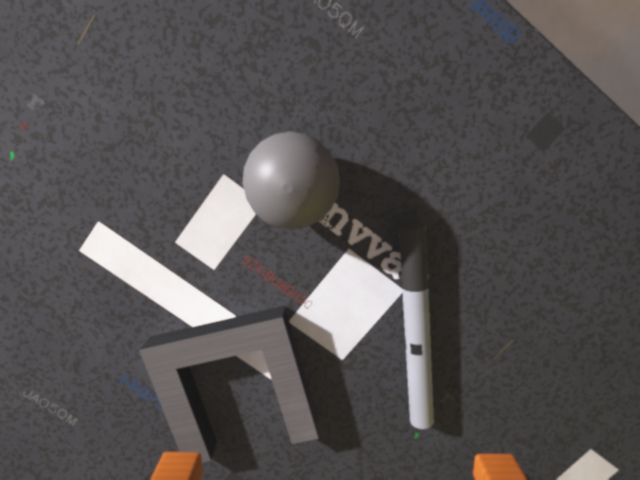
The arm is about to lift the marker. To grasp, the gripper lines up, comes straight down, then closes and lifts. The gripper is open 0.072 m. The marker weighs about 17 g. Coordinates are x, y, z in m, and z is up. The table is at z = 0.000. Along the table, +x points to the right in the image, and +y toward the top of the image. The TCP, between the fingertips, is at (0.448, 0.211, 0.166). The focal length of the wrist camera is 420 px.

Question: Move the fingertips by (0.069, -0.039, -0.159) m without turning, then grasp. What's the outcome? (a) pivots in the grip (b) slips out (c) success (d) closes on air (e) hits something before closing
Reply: c

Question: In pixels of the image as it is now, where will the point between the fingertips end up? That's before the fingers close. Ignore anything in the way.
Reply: (433, 326)
